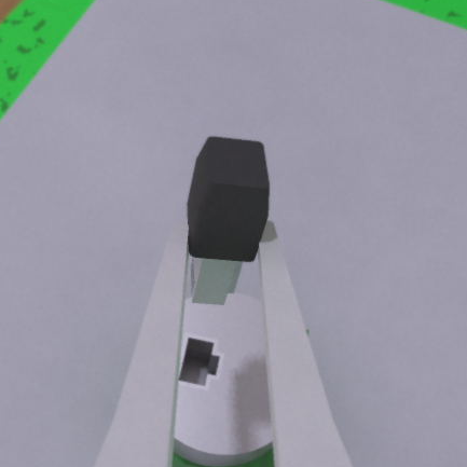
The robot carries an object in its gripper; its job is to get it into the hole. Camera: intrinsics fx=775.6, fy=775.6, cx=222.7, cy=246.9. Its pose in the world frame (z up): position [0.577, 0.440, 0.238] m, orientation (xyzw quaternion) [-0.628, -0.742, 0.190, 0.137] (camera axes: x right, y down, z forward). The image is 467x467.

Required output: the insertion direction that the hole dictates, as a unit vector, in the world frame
[0.00, -0.13, -0.99]
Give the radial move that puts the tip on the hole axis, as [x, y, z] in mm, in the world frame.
[2.6, 1.3, -0.2]
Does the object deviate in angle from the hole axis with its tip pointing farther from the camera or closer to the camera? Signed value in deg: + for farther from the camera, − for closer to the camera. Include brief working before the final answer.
If it were straight, the object would be seen about 23° from end-on
It's seen about 43° from end-on
Its back end leans 43 - 23 = 20° farther from the camera, so its tip points closer to the camera
So: -20
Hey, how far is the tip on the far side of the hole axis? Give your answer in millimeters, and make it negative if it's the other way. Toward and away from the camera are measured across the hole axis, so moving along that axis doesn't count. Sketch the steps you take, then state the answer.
Tip at (206, 283), hole at (196, 361)
Gap along the axis ≈ 45.2 mm
Pushed straight in, it lands at (193, 351)
Its miss has a component of 9.6 px farther from the camera
Scale that way ≈ 3.71 px/mm
Offset = 9.6 / 3.71 = 2.6 mm
So: 2.6
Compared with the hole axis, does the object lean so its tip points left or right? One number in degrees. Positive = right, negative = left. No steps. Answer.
-2
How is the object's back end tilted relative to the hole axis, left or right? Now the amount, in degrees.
2 degrees right
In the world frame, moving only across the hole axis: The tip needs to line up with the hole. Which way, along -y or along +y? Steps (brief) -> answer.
Move right ≈ 1.3 mm, along [0.00, 0.99, -0.13]
Move farther from the camera ≈ -2.6 mm, along [-1.00, 0.00, 0.00]
y: 1.3 × 0.99 + -2.6 × 0.0 = 1.3 mm
So: +y
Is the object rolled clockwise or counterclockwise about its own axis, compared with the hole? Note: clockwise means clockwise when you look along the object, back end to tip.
counterclockwise
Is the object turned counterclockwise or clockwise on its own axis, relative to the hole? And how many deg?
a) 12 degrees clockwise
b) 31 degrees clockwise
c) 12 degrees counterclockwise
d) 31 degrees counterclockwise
c
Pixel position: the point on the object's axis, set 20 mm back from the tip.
(224, 213)
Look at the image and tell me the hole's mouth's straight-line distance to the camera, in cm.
20.3 cm
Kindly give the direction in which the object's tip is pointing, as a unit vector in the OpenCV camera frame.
[-0.18, 0.69, 0.70]
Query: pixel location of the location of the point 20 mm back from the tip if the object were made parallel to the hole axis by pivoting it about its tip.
(214, 241)
